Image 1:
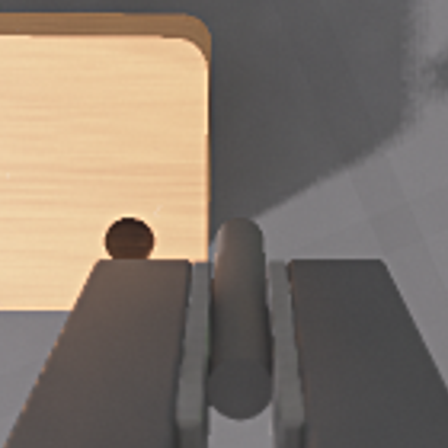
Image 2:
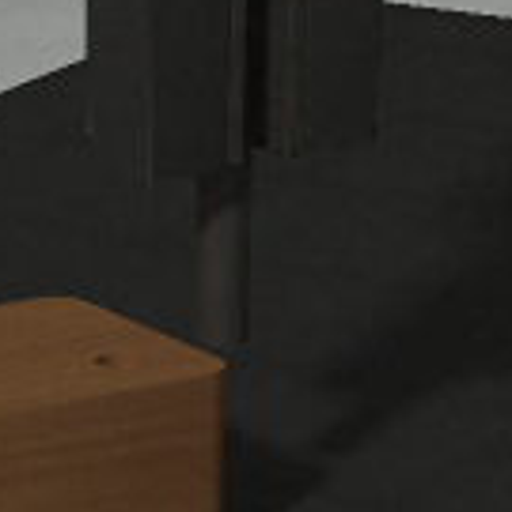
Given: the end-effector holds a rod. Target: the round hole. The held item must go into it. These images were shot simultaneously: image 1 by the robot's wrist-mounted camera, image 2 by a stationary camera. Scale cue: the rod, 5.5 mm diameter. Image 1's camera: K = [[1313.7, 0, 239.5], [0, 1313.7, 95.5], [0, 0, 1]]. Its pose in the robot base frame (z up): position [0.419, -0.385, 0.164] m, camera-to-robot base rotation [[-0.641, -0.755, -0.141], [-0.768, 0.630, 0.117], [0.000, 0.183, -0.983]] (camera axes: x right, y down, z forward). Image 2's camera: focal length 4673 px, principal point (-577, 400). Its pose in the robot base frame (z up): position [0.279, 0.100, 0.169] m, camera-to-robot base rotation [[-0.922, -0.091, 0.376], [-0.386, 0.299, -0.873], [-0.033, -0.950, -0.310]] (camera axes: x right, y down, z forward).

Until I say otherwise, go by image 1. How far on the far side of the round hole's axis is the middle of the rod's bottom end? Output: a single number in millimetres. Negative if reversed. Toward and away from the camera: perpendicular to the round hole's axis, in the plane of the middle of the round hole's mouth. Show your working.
Image 1: tip at (240, 240), round hole at (129, 241)
Image 2: tip at (221, 339), round hole at (123, 360)
Let g be the gap along the axis, d the offset away from image 1's camera, and s the offset to the right in image 1
s ≈ 12.4 mm
In image 1 it looks -3.4 mm out along the axis: 0.3 g + 0.94 d - 0.13 s = -3.4
In image 2 it looks 2.4 mm out along the axis: 0.95 g - 0.27 d + 0.14 s = 2.4
Solving: g = 0.1 mm, d = -1.9 mm
=> -1.9
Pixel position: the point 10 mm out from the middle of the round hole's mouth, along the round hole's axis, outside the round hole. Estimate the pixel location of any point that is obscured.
(121, 269)
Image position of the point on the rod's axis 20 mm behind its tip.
(240, 300)
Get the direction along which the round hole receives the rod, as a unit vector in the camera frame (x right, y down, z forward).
[0.00, -0.18, 0.98]
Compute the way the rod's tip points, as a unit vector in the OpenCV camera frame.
[0.00, -0.18, 0.98]
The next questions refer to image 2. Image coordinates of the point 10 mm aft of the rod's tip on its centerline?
(223, 247)
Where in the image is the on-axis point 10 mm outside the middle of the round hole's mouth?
(124, 268)
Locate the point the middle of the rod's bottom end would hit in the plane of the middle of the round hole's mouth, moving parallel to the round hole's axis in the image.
(221, 340)
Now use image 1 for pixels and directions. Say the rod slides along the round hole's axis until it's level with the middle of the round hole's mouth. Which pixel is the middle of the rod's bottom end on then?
(240, 240)
